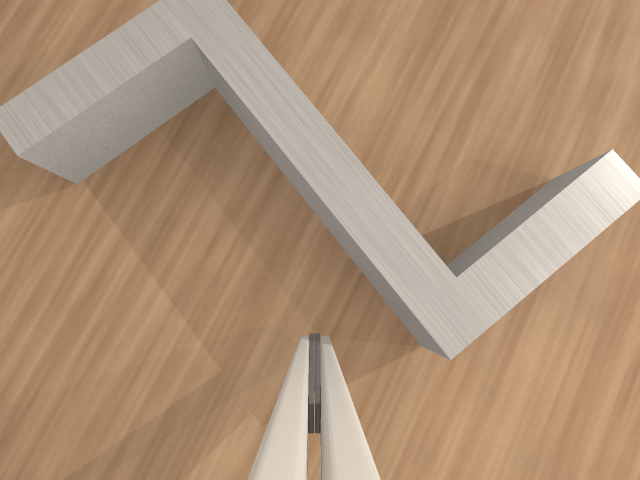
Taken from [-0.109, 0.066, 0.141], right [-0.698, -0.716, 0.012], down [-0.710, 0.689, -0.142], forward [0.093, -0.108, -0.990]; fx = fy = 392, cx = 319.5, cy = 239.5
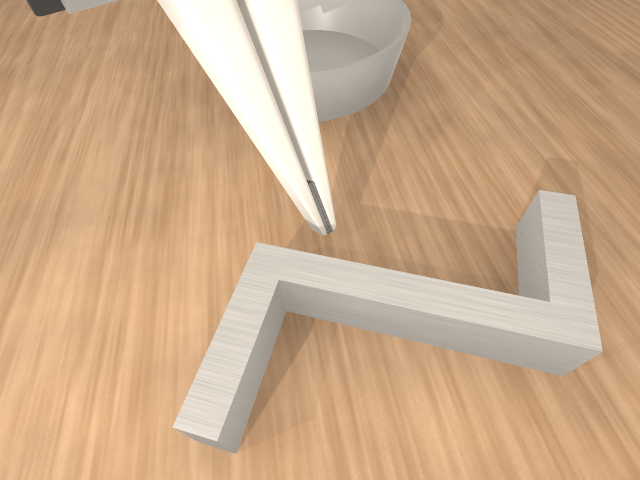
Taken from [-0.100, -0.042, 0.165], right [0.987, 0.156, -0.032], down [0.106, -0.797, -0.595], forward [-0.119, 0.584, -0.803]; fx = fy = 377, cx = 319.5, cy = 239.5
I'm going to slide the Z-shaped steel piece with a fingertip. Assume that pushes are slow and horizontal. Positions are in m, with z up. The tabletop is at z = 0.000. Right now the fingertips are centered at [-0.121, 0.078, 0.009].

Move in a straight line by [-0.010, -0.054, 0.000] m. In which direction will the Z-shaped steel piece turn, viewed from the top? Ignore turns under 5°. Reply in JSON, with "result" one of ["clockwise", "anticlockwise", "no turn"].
{"result": "anticlockwise"}

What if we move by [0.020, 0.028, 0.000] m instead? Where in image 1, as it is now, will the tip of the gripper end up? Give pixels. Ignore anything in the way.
[209, 362]
